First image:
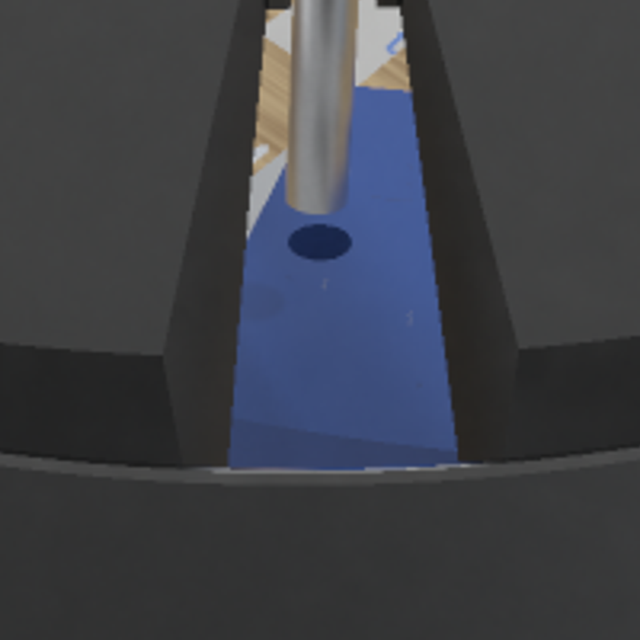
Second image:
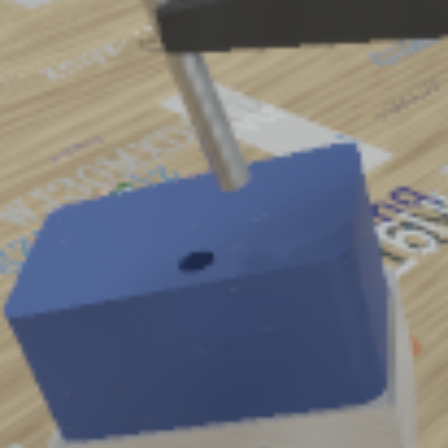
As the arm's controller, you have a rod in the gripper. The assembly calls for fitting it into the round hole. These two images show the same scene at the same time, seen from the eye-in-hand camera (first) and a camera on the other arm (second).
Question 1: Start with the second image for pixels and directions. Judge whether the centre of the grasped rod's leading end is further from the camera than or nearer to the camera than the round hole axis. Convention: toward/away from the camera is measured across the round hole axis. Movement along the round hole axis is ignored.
Nearer
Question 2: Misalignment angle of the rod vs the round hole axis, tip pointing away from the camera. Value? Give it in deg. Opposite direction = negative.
-2
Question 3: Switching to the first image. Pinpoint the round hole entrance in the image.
x=319, y=241
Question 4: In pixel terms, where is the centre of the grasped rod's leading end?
x=316, y=199
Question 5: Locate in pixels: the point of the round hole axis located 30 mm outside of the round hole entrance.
x=321, y=53
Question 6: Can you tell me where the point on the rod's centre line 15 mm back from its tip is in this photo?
x=321, y=87
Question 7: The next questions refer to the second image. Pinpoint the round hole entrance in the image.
x=195, y=261
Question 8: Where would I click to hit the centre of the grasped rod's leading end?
x=234, y=182
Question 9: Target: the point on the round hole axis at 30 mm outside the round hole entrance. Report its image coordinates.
x=158, y=147
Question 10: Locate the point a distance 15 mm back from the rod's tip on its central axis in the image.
x=210, y=122
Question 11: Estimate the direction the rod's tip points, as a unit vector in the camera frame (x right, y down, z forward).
[0.43, 0.74, 0.51]
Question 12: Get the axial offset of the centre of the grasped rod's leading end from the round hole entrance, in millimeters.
16.5
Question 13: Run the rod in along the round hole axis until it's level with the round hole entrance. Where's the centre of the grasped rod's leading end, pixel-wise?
x=252, y=245
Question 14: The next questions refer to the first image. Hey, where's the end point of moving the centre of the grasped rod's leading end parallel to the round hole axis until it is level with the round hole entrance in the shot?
x=316, y=302
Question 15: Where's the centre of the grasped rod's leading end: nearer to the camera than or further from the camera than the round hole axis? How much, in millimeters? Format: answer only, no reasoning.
13.6 mm nearer
